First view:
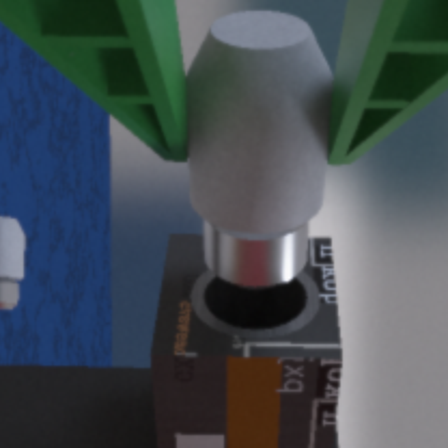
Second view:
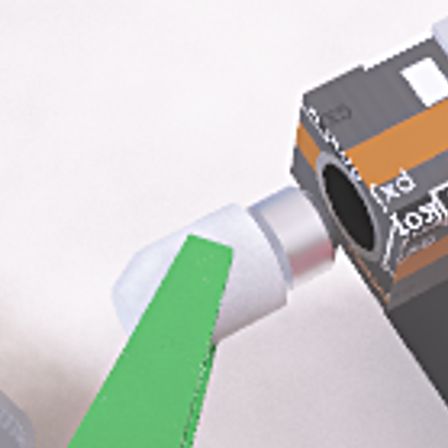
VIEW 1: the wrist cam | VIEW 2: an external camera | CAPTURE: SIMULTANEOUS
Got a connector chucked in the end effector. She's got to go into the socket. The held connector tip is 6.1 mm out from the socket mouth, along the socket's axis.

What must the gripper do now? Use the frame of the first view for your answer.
It's lined up and straight, so push it straight in.
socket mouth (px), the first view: [255, 296]
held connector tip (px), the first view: [255, 266]
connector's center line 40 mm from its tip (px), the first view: [260, 34]
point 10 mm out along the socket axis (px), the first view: [256, 248]
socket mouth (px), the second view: [349, 206]
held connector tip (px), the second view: [320, 221]
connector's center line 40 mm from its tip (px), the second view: [133, 319]
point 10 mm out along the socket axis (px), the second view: [303, 230]
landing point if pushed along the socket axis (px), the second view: [348, 206]
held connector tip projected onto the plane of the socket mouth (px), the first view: [254, 295]
